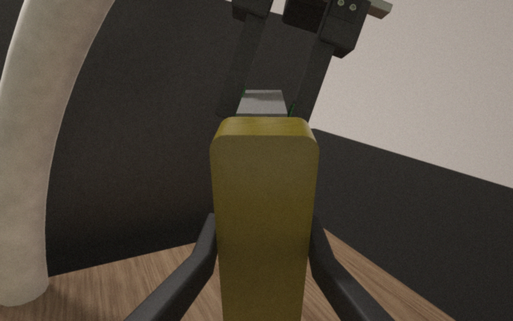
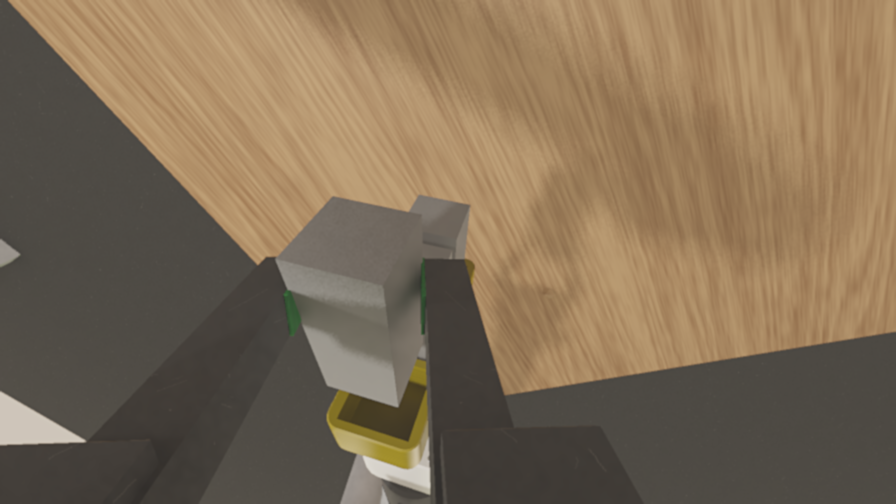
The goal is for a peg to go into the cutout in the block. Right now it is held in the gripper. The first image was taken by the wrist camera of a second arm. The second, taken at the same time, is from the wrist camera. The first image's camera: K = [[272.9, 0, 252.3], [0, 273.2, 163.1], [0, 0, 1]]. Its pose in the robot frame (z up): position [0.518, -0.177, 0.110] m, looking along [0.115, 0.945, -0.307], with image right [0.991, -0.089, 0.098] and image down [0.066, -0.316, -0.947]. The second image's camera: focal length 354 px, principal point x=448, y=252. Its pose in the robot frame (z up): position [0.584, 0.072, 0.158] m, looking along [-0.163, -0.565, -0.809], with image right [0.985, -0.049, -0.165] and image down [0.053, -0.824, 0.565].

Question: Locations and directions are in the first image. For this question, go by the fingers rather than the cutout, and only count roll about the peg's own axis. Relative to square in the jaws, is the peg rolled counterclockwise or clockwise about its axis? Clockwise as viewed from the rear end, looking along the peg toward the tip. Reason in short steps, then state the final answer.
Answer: Across its tip, its midline runs from x=236, y=137 to x=286, y=138
Square in the fingers, that would run from x=238, y=129 to x=284, y=145
So it's rolled about 19° clockwise
Answer: clockwise

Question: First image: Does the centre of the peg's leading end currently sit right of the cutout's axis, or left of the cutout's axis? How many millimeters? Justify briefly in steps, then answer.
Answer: Tip at x=261, y=137, cutout at x=264, y=156
Gap along the axis ≈ 24.7 mm
Pushed straight in, it lands at x=260, y=156
Its miss has a component of 3.7 px left
Scale that way ≈ 2.2 px/mm
Offset = 3.7 / 2.2 = 1.7 mm
Answer: 1.7 mm left

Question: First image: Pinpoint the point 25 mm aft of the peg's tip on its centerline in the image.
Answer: x=262, y=123

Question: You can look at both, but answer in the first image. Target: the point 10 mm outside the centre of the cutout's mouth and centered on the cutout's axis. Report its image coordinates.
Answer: x=264, y=148

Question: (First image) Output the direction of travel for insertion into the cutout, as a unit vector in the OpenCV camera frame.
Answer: [-0.04, 0.44, -0.90]

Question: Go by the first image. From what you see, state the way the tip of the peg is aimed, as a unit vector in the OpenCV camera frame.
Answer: [-0.04, 0.44, -0.90]

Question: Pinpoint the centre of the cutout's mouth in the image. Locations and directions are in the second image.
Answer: x=387, y=393

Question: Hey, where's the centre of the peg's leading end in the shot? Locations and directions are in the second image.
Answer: x=377, y=362

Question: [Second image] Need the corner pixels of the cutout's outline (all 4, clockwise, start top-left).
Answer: x=369, y=353, x=432, y=371, x=408, y=442, x=336, y=418

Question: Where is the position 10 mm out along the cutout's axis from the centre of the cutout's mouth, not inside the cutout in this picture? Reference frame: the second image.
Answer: x=385, y=382

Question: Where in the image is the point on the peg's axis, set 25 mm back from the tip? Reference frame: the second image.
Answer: x=370, y=323

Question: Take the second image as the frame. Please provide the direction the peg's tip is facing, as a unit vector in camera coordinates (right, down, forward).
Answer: [-0.04, 0.72, 0.69]

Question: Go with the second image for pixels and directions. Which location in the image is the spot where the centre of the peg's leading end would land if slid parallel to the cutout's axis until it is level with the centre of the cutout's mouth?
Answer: x=383, y=392
